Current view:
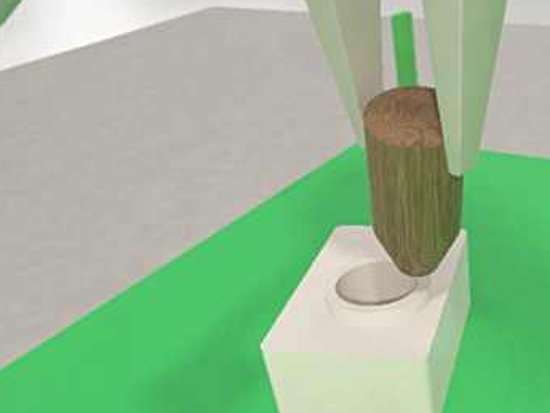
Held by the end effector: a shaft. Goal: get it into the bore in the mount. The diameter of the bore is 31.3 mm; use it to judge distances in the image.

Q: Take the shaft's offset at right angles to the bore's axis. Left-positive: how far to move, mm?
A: 15.7 mm
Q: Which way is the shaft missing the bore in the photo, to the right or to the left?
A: It's missing it to the right.
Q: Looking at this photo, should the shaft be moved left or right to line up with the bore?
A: It should be moved left.
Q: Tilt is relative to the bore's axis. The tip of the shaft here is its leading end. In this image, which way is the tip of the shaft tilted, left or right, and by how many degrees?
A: Left, 2.8 degrees
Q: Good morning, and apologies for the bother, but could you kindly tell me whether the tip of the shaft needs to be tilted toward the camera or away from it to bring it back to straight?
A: Toward
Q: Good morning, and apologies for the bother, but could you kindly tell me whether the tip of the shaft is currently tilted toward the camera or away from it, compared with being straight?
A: Away
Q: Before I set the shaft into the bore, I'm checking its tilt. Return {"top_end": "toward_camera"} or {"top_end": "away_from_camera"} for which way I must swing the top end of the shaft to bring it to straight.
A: {"top_end": "away_from_camera"}
